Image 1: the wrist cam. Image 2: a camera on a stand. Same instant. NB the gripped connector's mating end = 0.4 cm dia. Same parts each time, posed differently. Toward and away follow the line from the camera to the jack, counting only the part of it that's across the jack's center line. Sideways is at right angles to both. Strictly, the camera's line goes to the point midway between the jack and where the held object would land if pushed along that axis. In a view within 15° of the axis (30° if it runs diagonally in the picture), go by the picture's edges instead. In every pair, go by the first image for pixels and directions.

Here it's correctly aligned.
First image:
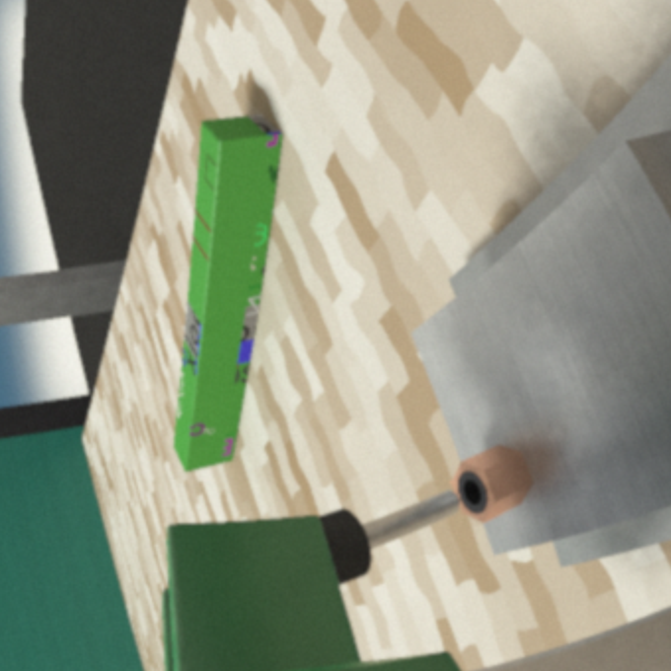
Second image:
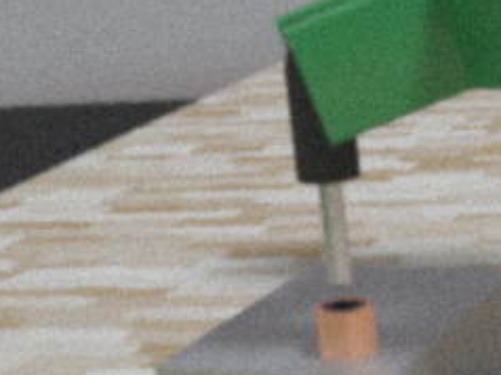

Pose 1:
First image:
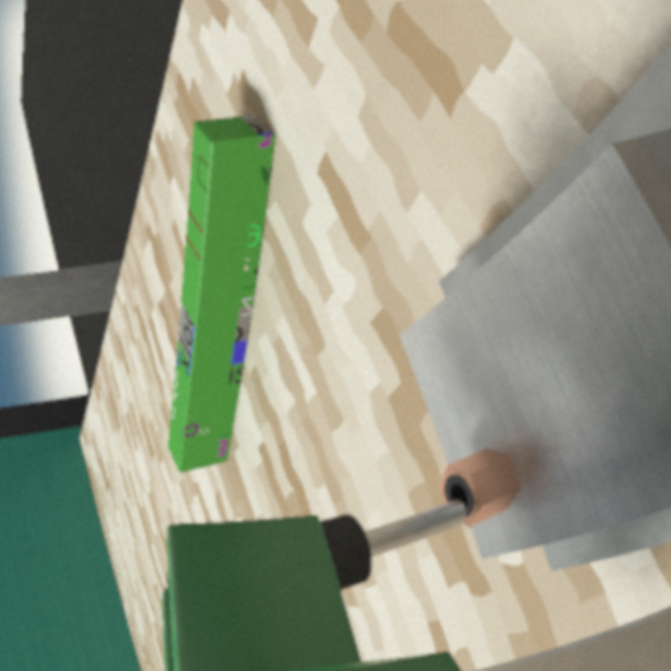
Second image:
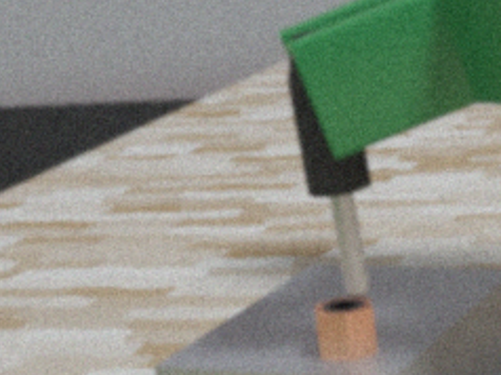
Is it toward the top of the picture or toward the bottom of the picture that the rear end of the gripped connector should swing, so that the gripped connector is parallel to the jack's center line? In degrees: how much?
3° down
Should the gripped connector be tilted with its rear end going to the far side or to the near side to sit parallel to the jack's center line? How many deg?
2° to the near side
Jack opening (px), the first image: [458, 496]

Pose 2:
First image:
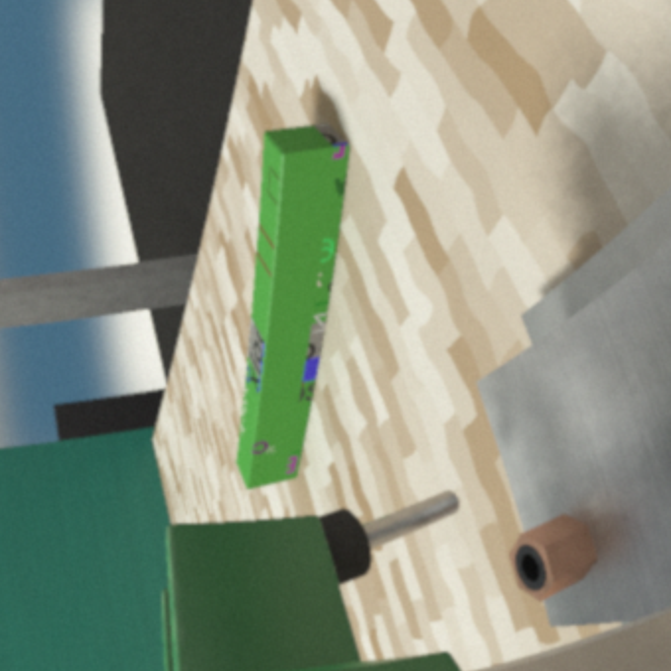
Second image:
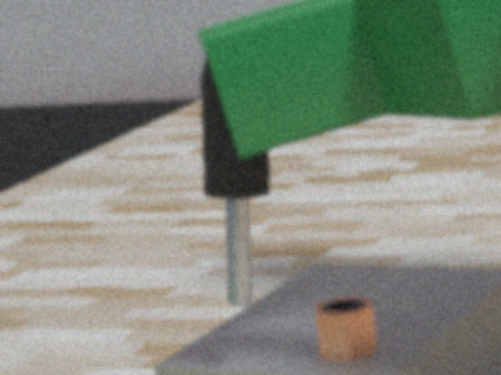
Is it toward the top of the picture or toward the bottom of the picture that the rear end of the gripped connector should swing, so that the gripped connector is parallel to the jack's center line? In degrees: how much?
4° up
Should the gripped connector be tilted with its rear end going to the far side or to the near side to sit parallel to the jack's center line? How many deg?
5° to the far side
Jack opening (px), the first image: [530, 567]

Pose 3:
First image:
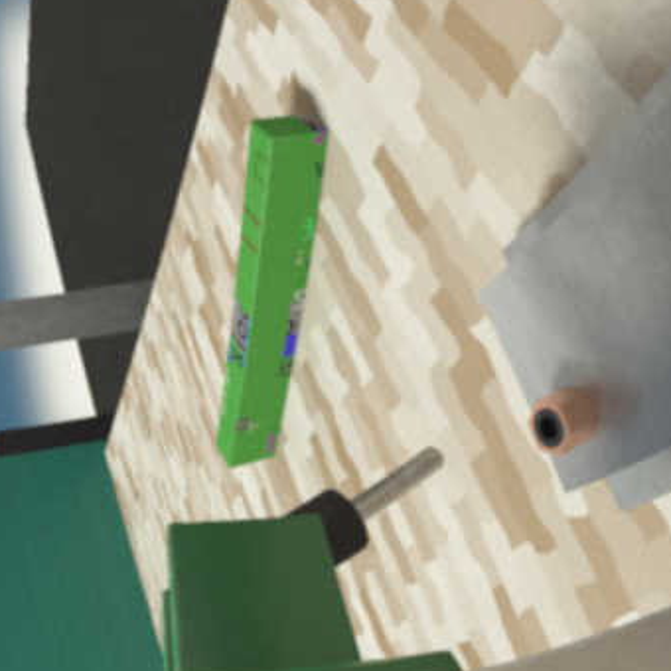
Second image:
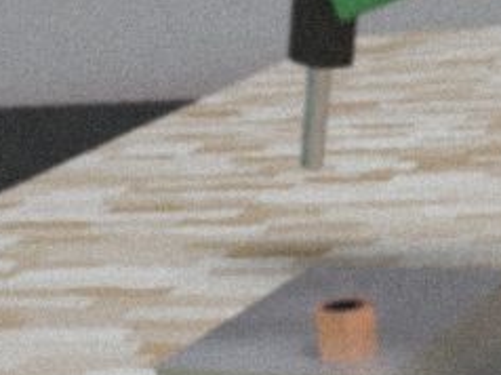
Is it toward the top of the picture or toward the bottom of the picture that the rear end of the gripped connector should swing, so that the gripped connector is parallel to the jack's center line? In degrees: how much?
13° up
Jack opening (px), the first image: [548, 428]

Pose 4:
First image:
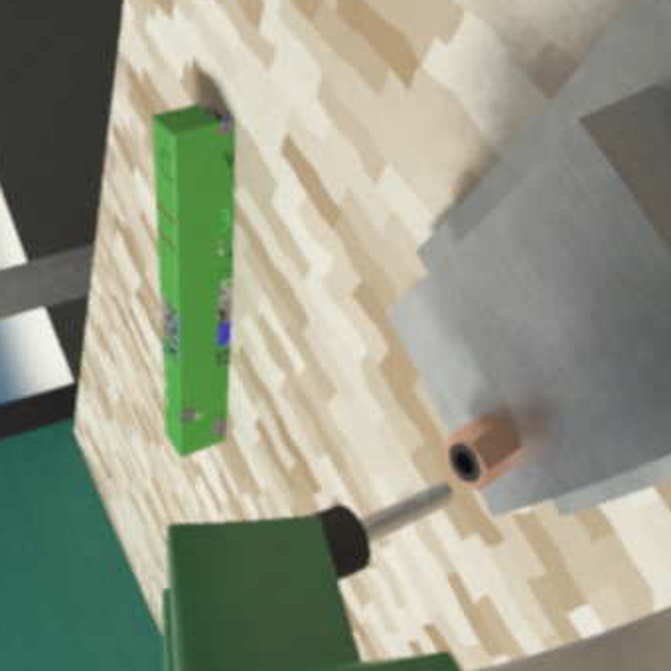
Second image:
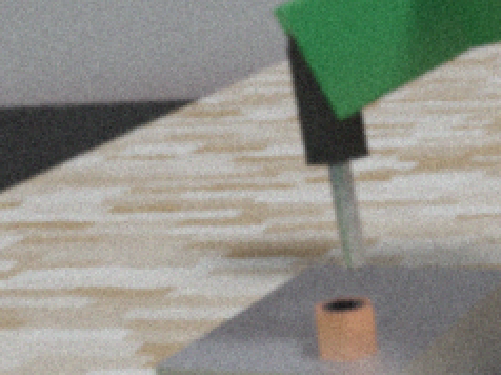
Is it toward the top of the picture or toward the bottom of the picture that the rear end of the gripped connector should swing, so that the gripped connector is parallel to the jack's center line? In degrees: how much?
5° down
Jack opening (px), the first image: [464, 462]
